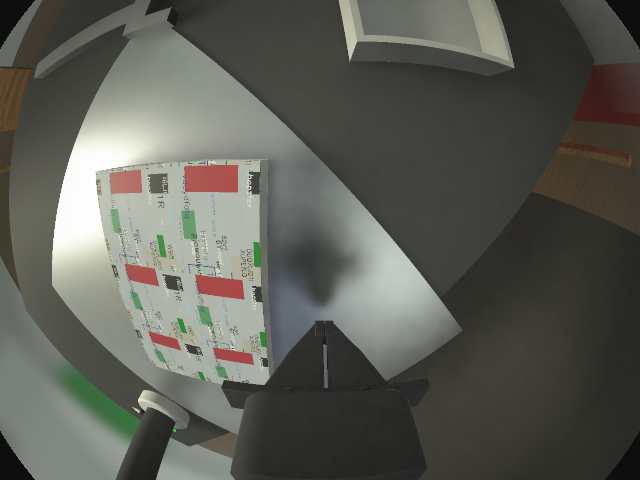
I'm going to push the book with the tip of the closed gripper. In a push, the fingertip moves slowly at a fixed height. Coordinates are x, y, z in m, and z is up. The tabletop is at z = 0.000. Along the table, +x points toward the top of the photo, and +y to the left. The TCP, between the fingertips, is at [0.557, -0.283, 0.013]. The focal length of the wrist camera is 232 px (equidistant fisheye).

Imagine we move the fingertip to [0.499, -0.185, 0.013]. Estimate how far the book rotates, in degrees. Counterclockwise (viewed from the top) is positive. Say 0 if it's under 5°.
-29

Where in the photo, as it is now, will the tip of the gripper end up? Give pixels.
[215, 366]
